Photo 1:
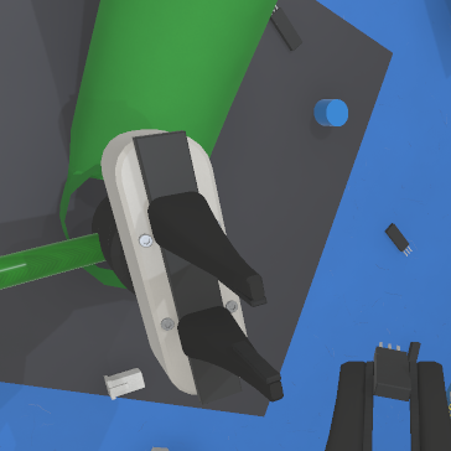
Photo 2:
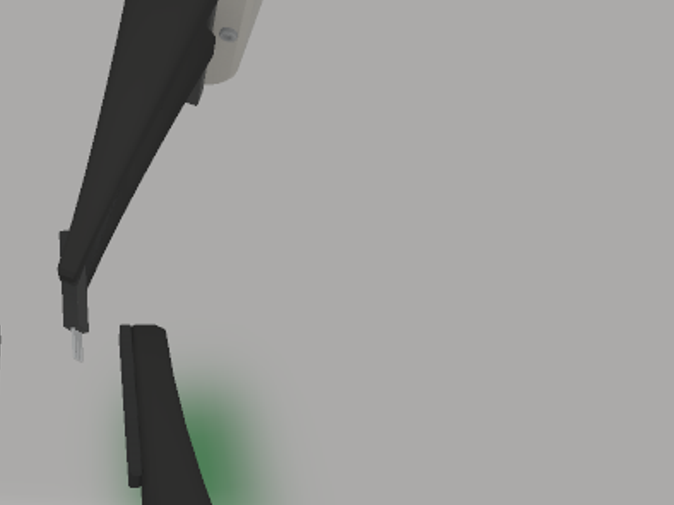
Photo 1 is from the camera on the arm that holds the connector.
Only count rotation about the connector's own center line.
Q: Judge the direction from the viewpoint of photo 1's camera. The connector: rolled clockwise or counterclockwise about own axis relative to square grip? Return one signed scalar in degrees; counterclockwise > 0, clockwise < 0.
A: -13

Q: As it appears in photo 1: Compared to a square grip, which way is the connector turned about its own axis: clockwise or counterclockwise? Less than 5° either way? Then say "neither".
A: Clockwise
